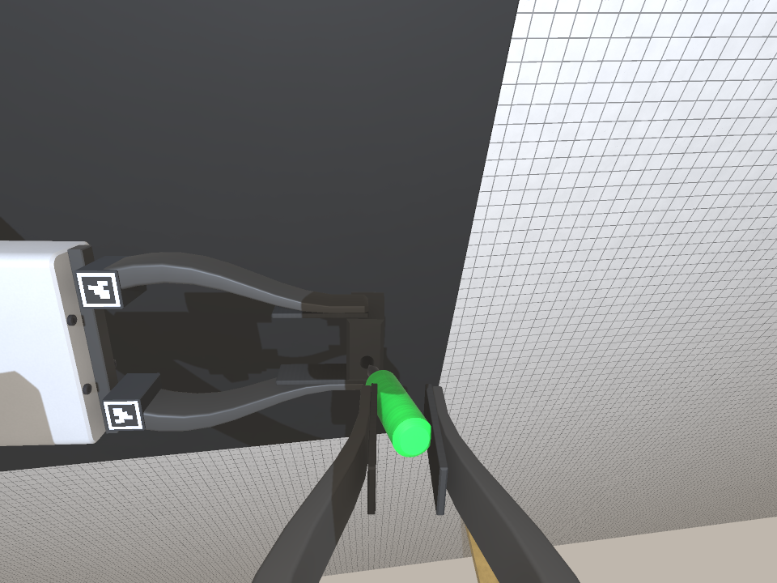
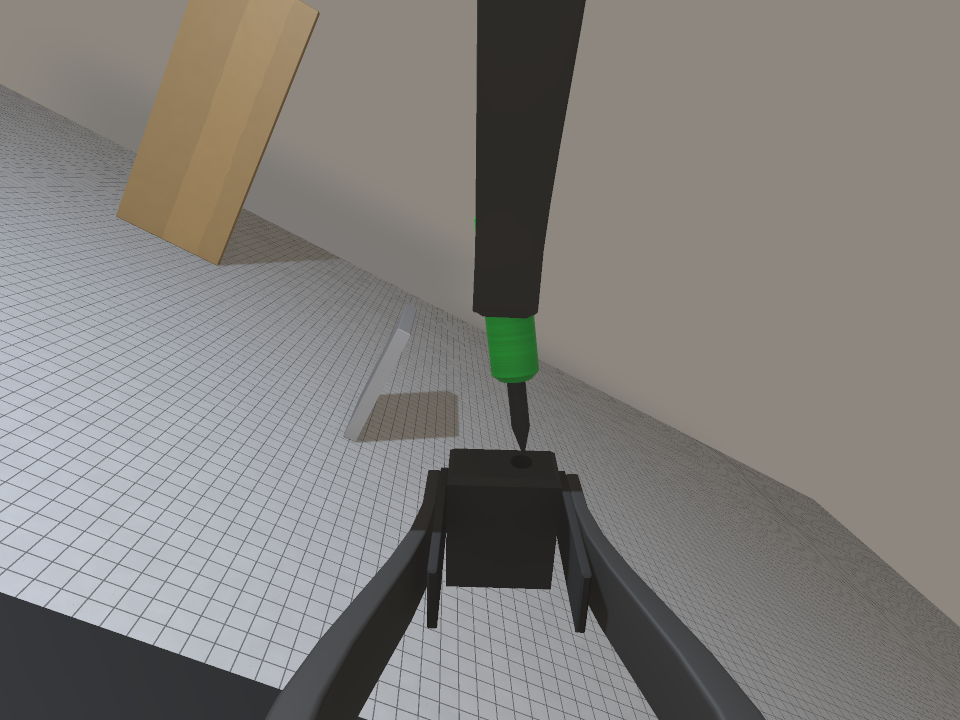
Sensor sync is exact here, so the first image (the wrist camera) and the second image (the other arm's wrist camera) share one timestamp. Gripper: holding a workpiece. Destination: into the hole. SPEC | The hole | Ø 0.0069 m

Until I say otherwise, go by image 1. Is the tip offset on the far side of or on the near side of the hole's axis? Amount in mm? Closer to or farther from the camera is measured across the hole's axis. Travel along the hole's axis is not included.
Far side, 0.4 mm

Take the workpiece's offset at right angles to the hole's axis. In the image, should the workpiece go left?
Yes

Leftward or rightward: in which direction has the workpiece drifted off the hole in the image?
Rightward

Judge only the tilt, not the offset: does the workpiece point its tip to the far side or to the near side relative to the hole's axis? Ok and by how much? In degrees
Far side, 9°

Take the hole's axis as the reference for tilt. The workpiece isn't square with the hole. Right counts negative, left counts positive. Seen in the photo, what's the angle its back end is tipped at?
-13°

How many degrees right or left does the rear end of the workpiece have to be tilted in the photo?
13° left.

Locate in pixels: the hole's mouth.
[367, 362]

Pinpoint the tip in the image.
[369, 365]

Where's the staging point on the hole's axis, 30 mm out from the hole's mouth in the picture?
[364, 397]

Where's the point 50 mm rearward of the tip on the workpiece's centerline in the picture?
[398, 413]

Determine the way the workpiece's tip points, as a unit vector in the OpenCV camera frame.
[-0.24, -0.19, 0.95]

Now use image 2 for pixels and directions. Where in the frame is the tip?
[523, 452]

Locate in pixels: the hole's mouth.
[521, 461]

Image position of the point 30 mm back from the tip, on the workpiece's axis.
[513, 353]

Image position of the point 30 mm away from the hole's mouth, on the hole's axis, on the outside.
[528, 369]

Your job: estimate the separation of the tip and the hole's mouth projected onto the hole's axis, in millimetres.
2.3 mm

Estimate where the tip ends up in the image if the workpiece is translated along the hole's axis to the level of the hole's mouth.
[522, 459]

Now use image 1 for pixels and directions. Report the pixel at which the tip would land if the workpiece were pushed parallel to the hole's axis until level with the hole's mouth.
[369, 363]

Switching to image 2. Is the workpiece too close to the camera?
No.

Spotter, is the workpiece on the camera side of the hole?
No
